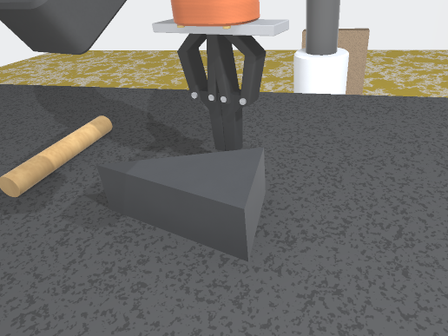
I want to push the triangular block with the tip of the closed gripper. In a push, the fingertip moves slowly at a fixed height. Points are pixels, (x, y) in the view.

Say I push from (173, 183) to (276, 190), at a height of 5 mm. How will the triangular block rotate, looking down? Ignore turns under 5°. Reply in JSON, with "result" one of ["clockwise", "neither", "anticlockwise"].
{"result": "clockwise"}
